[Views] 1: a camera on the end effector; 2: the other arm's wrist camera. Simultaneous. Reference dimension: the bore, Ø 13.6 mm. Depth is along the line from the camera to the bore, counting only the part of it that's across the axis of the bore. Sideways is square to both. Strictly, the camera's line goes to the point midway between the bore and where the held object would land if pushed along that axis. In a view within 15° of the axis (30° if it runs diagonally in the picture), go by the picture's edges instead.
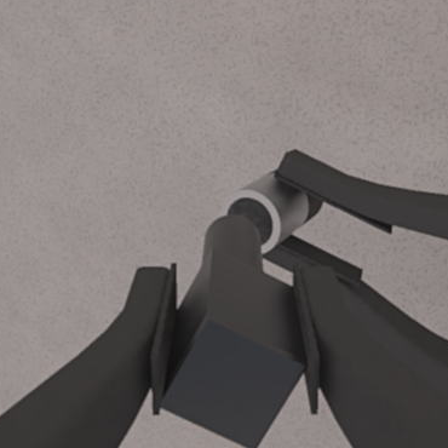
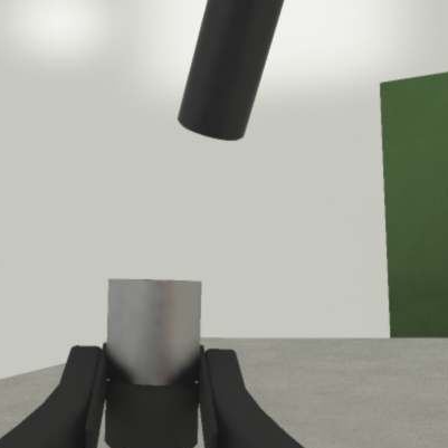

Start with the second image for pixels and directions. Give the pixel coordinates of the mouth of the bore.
(155, 280)

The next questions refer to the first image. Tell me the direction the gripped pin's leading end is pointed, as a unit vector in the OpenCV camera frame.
[0.00, -0.26, 0.96]

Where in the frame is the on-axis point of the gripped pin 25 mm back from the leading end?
(232, 285)

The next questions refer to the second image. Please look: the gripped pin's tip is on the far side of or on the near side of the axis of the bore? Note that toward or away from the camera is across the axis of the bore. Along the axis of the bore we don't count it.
near side

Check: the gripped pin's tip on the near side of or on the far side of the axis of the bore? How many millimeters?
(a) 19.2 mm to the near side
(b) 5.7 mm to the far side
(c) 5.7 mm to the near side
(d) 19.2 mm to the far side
c

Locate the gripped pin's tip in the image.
(209, 130)

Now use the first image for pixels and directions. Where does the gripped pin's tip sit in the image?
(232, 240)

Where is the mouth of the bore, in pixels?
(249, 222)

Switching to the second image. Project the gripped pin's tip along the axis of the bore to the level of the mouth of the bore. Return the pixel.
(206, 281)

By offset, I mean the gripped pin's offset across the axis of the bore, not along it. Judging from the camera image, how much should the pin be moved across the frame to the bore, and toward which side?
9.4 mm toward the left

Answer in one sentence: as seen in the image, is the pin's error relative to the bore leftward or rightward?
Its error is rightward.

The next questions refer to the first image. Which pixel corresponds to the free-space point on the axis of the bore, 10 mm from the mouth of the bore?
(231, 234)

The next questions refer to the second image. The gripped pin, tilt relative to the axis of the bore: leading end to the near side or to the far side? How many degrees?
25° to the far side

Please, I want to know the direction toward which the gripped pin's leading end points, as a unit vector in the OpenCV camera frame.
[-0.23, 0.87, 0.43]

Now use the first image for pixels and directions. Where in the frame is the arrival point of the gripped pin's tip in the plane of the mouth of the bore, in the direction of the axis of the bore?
(283, 206)

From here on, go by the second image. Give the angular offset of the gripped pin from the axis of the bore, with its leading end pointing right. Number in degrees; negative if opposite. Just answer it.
-13

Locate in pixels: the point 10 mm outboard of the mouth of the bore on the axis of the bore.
(156, 226)

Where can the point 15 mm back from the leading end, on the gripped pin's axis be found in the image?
(233, 44)

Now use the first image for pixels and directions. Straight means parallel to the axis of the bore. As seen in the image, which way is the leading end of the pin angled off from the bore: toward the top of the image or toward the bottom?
top

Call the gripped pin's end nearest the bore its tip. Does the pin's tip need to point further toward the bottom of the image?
Yes

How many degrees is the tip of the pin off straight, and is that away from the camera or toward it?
23°, away from the camera

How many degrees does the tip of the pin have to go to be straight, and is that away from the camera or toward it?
23°, toward the camera
